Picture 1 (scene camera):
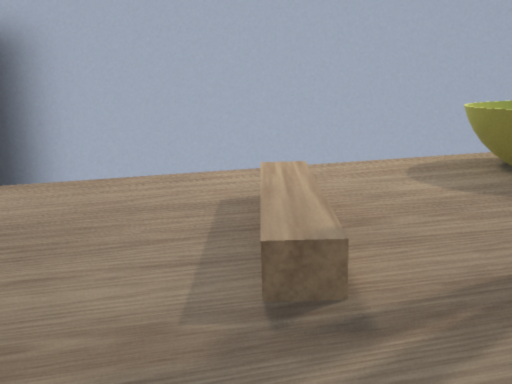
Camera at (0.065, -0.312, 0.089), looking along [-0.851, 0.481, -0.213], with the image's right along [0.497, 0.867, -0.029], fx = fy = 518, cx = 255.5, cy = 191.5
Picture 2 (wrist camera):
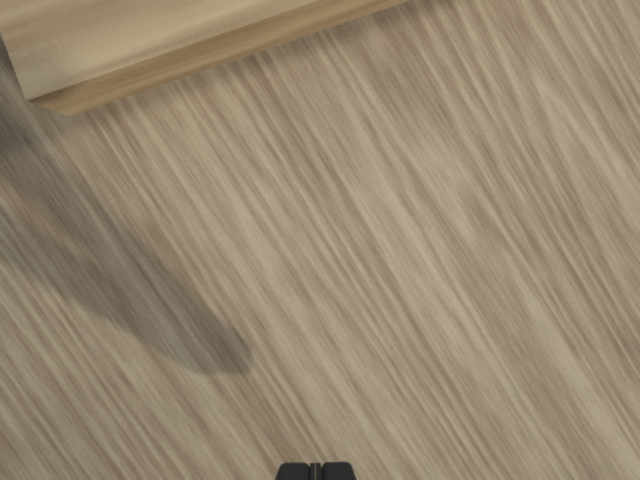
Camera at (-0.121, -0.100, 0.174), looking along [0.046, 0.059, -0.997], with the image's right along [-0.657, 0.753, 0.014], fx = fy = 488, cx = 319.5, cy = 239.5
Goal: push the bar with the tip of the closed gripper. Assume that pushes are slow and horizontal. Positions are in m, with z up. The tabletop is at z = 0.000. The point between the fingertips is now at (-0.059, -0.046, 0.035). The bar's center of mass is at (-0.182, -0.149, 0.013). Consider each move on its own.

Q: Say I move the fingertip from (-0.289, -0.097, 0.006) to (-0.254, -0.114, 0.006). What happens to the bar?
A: It slides along with almost no turn.

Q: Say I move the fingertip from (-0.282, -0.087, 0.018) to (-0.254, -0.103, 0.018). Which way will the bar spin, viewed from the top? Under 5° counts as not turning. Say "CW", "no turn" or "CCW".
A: no turn
